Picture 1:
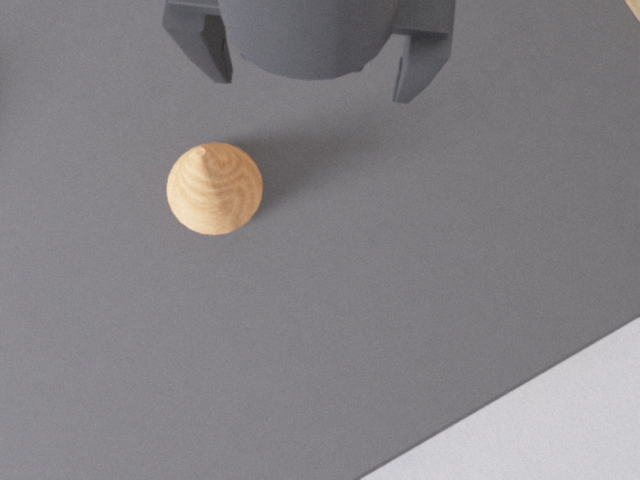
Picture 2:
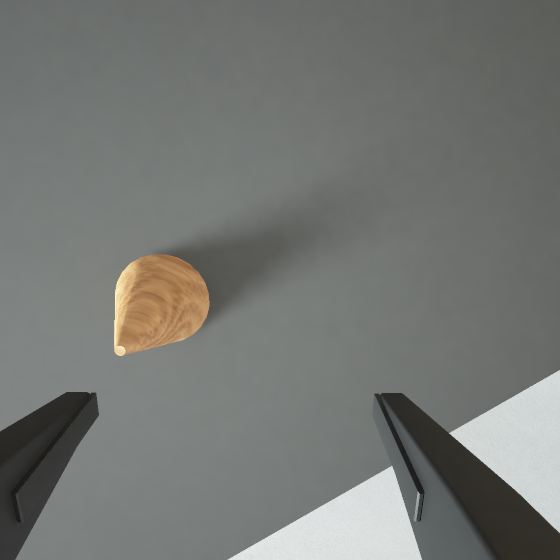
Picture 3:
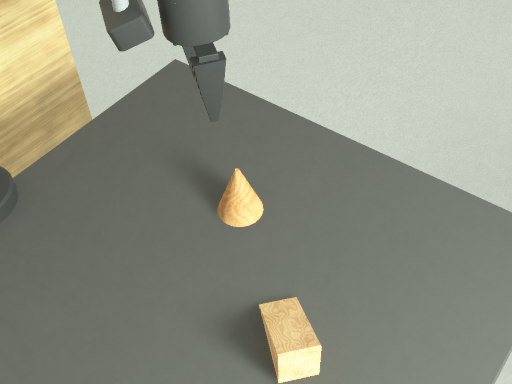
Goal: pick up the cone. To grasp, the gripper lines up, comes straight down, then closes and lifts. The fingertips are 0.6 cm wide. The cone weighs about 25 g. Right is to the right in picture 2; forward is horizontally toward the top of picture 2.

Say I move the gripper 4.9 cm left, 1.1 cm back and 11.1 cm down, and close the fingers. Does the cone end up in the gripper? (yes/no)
yes

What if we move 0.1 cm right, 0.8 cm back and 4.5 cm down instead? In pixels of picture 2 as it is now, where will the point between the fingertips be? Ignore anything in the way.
(250, 350)

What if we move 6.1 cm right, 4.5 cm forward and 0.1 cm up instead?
(530, 208)

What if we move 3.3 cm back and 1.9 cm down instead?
(245, 464)

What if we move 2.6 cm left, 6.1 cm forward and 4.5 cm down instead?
(156, 138)
